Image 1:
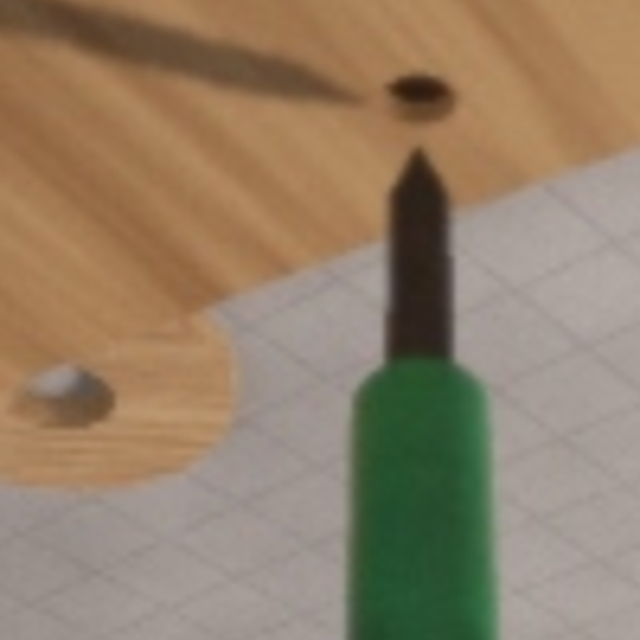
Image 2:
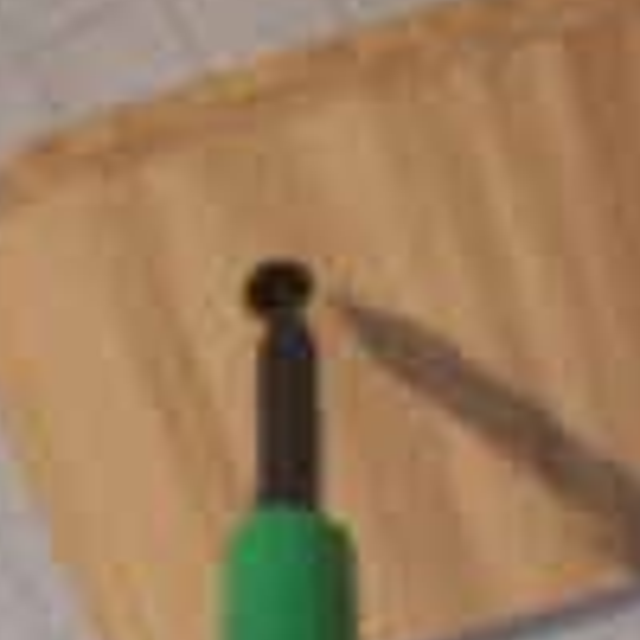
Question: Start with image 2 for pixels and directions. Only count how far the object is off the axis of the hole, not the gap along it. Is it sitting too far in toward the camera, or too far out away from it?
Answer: Too far in toward the camera
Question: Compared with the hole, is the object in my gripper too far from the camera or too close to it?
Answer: It's too close to the camera.
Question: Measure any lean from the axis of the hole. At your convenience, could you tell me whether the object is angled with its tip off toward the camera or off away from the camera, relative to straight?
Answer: Toward
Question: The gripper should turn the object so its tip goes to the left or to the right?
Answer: So the tip goes to the left.
